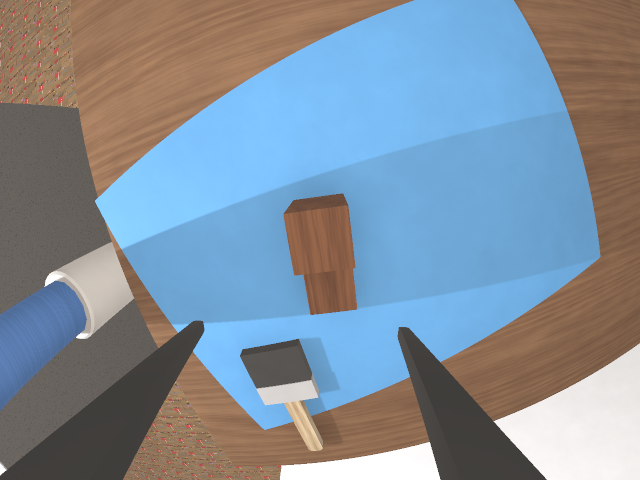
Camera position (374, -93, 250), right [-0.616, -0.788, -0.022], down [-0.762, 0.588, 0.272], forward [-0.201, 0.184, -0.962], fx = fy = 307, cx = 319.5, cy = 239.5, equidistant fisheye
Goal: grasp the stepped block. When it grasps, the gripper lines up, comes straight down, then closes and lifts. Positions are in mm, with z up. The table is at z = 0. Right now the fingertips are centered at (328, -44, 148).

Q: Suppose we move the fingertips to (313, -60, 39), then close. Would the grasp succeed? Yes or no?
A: Yes
